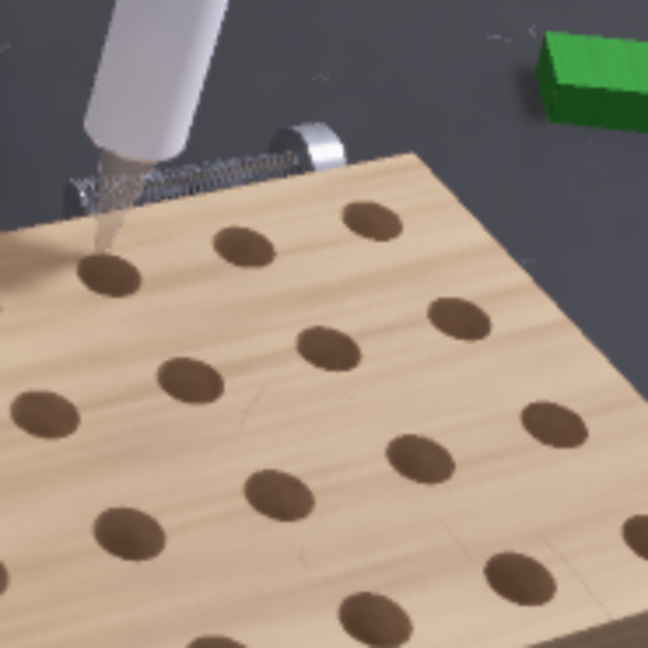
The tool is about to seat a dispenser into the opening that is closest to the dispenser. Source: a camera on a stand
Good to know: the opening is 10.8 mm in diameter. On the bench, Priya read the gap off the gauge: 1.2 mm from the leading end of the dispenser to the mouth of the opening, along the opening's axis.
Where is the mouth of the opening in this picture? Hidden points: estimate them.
(109, 275)
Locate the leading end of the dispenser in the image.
(100, 250)
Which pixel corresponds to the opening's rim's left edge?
(76, 266)
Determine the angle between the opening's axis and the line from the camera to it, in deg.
52 degrees
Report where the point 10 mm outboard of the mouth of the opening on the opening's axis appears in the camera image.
(123, 225)
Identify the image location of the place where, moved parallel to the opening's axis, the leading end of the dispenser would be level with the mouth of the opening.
(99, 256)
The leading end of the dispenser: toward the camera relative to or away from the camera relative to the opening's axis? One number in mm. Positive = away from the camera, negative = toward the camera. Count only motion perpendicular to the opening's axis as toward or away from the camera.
+4.0
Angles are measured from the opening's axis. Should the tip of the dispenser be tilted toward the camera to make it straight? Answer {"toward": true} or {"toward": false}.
{"toward": false}
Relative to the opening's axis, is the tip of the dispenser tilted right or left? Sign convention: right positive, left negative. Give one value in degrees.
0
